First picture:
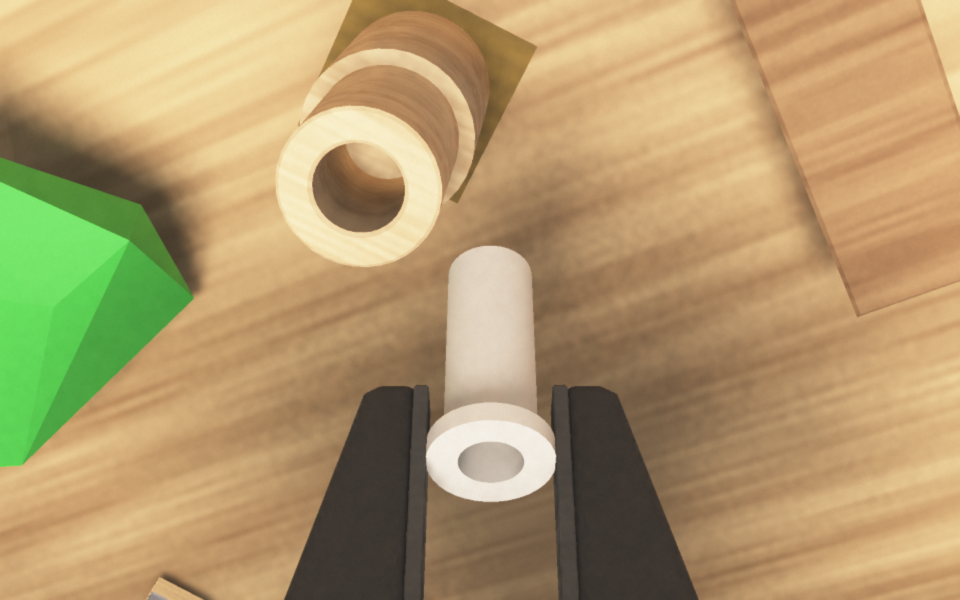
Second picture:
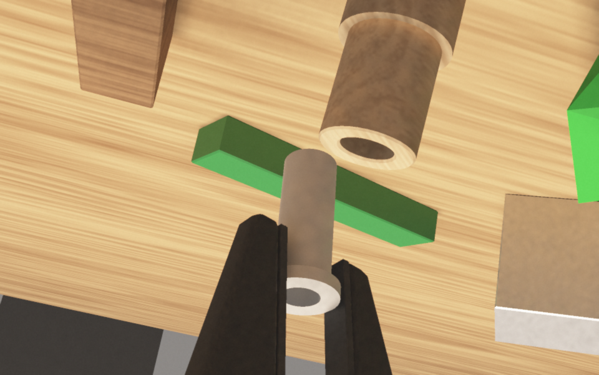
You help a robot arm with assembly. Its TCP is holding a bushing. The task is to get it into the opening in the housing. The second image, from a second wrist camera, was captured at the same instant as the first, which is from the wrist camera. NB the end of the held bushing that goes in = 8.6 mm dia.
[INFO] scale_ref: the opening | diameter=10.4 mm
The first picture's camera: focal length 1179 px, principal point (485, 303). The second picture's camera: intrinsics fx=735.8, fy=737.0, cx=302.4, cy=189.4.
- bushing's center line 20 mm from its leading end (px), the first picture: (490, 426)
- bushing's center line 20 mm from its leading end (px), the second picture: (302, 272)
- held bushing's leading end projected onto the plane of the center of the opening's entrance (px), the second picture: (326, 109)

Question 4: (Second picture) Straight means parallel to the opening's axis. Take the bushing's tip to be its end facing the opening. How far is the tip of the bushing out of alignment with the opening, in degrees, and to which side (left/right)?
9.9 degrees, left

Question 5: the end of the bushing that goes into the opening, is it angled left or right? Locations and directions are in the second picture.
left
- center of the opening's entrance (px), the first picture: (357, 189)
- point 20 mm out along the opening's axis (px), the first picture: (322, 252)
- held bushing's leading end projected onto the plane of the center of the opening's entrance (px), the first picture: (495, 243)
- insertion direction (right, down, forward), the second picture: [0.27, -0.92, 0.28]
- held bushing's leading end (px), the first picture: (490, 276)
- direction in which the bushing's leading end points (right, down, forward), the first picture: [0.00, -0.70, 0.72]
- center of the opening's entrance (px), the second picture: (366, 150)

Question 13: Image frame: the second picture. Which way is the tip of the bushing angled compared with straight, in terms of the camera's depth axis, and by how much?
Away from the camera, 19.6°

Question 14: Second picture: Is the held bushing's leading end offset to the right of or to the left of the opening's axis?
left

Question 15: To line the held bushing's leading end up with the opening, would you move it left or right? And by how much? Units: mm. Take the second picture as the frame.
right, 9 mm
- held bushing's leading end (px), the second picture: (310, 165)

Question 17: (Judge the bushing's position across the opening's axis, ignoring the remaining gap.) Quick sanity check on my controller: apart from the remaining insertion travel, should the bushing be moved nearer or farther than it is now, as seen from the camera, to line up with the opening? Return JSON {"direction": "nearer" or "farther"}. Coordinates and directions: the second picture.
{"direction": "farther"}

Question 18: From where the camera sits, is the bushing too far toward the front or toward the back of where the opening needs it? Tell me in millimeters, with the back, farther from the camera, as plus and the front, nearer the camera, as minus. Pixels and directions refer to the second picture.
-14 mm
